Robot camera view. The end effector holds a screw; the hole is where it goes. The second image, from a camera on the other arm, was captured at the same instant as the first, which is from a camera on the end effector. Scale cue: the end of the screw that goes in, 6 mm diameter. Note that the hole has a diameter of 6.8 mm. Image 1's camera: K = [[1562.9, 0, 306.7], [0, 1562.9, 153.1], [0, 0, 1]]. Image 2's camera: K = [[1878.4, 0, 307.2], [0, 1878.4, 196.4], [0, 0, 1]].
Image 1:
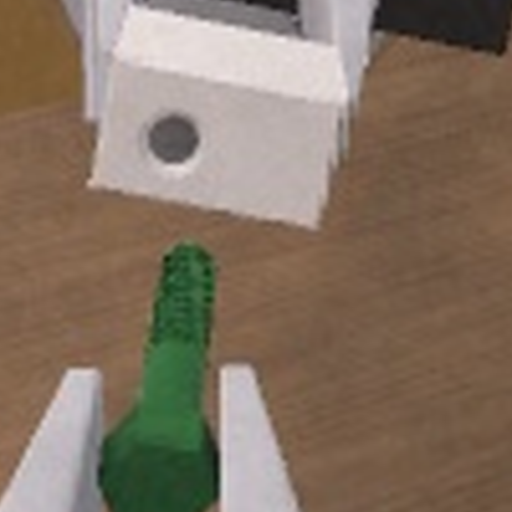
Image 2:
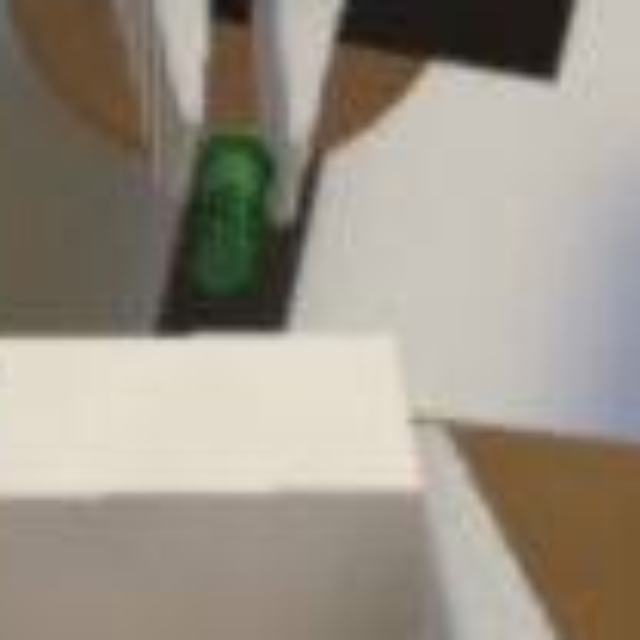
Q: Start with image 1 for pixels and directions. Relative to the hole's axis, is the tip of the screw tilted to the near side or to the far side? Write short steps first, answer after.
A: Tip at [189, 267]
30 mm back along its center line: [168, 410]
If it were straight, that would be at [176, 398]
The difference has a component of 12.9 px to the far side
At about 10.08 px/mm, that's 12.9 / 10.08 = 1.3 mm
Its back end leans asin(1.3 / 30) = 2° that way, so its tip points to the near side
Answer: Near side
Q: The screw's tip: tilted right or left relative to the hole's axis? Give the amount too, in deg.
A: 1° right
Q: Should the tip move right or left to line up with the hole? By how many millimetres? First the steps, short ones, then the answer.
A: Tip at [189, 267], hole at [172, 143]
Gap along the axis ≈ 42.8 mm
Pushed straight in, it lands at [202, 142]
Its miss has a component of 29.1 px right
Scale that way ≈ 7.55 px/mm
Offset = 29.1 / 7.55 = 3.9 mm
Answer: 3.9 mm left
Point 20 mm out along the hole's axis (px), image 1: [164, 195]
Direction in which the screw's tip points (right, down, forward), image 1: [-0.01, -0.36, 0.93]
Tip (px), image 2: [223, 265]
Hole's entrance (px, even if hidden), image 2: [265, 457]
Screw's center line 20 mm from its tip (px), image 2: [228, 212]
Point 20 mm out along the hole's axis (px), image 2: [263, 360]
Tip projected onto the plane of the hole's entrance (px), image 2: [216, 447]
